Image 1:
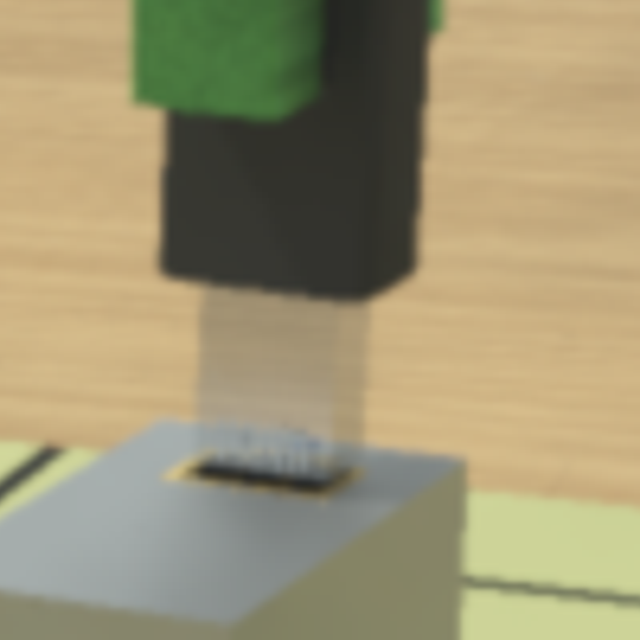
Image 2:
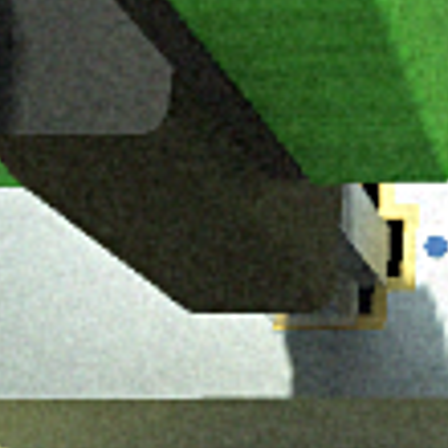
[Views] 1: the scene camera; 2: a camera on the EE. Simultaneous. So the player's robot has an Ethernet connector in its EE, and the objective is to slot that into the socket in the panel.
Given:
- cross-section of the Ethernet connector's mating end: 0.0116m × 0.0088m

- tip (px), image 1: (277, 463)
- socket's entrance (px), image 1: (265, 474)
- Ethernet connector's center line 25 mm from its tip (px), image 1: (293, 152)
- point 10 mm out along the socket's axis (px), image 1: (268, 352)
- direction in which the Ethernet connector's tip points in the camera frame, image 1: [0.01, 0.93, 0.36]
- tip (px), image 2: (322, 258)
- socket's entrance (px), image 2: (336, 248)
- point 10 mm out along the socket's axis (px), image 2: (300, 206)
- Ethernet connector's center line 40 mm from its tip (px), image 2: (134, 46)
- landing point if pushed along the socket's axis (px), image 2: (326, 263)
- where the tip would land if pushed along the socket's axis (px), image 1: (277, 478)
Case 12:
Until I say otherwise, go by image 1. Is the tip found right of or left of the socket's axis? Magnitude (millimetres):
right, 0.9 mm
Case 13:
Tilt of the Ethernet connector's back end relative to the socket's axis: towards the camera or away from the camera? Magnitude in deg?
away, 1°
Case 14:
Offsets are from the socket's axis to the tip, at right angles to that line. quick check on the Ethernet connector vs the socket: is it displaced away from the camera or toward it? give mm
toward the camera, 1.2 mm
